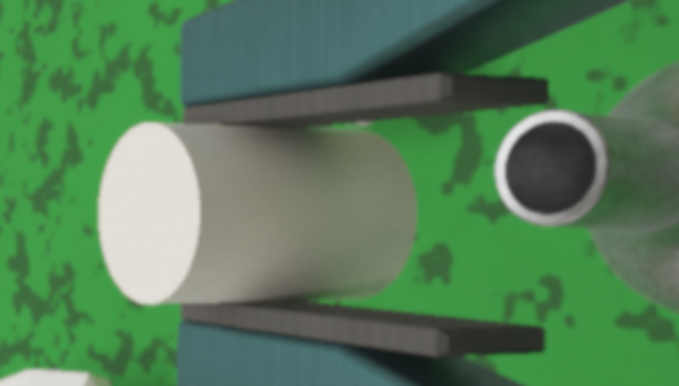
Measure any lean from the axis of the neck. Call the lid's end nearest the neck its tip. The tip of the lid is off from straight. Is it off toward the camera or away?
toward

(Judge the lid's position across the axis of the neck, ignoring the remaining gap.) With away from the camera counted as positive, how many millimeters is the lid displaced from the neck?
5 mm

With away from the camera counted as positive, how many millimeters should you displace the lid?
-5 mm

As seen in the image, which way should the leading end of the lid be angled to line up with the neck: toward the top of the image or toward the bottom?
bottom

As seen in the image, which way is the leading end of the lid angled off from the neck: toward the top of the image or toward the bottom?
top

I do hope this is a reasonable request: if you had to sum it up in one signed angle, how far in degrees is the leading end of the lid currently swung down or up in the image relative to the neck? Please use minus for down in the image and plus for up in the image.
+3.1°

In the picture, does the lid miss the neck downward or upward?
It misses downward in the picture.

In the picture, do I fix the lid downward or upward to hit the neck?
Fix it upward in the picture.

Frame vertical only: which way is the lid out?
Toward the bottom
